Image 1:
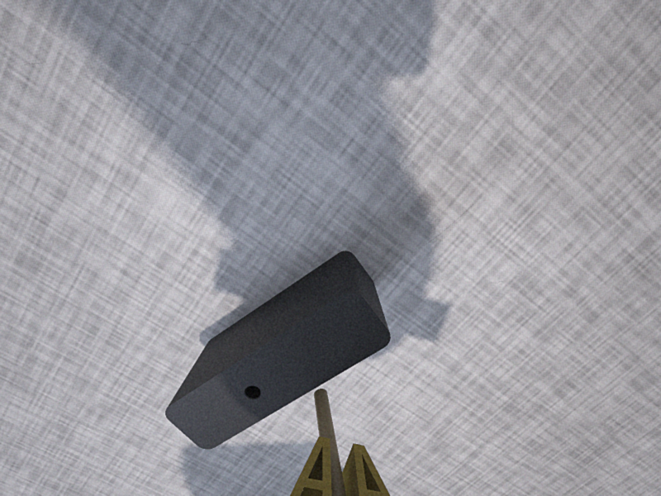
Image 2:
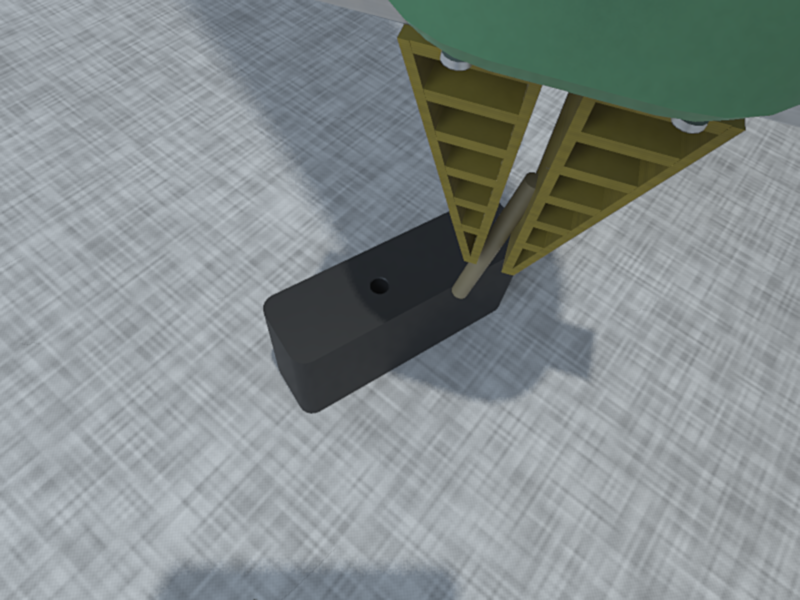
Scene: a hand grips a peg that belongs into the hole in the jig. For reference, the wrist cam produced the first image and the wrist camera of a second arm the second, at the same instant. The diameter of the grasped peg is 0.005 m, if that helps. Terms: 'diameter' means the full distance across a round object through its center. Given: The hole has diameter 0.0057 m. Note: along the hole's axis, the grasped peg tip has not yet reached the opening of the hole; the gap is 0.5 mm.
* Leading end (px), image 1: x=320, y=394
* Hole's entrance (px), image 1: x=252, y=392
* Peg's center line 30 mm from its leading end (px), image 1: x=334, y=479
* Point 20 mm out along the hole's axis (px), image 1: x=237, y=442
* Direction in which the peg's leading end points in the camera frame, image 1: [-0.15, -0.34, 0.93]
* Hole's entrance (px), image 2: x=379, y=285
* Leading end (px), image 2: x=459, y=291
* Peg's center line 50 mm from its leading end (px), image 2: x=531, y=185
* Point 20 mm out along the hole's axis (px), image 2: x=383, y=246
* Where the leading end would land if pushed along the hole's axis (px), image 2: x=459, y=292
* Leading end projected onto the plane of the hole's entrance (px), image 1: x=320, y=392
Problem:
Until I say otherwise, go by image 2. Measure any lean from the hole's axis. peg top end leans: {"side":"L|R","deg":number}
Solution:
{"side":"R","deg":9}
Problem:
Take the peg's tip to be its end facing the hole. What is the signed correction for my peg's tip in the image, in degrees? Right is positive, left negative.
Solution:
9°
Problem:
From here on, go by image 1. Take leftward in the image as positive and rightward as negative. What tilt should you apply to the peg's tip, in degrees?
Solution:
-9°
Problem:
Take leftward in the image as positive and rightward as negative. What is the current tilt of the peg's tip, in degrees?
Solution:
9°
